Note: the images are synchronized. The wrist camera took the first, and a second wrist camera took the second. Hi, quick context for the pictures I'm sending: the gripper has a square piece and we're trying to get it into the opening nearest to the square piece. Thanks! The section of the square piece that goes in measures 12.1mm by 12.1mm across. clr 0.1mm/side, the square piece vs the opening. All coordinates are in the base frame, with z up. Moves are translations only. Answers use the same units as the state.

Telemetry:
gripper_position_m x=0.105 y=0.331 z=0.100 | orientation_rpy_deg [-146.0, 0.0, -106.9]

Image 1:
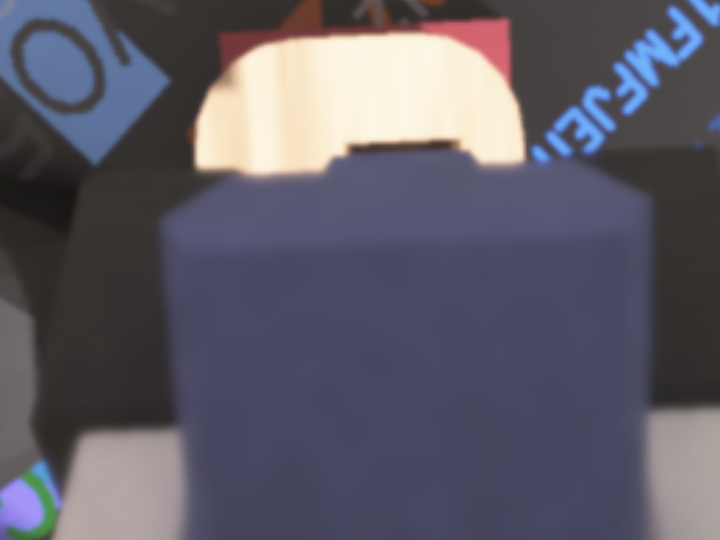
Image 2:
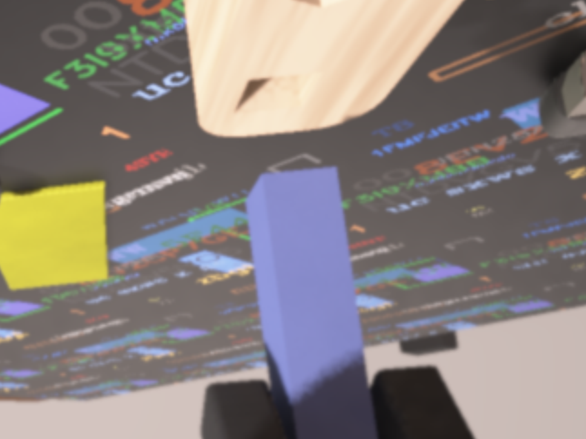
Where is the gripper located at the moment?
x=0.105 y=0.331 z=0.100
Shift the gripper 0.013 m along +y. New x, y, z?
x=0.105 y=0.344 z=0.100
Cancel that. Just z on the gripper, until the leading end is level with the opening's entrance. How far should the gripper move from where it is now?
x=0.000 y=0.000 z=-0.017
